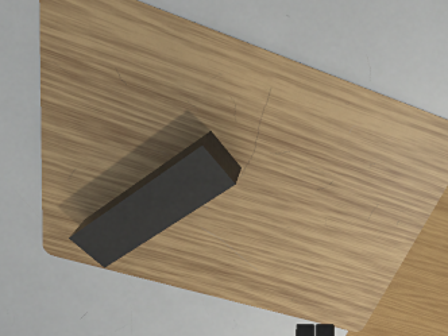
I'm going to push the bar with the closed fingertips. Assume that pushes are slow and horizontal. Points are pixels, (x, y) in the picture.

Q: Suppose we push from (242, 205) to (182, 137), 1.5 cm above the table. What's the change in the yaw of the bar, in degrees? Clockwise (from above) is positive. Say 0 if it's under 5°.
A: -36
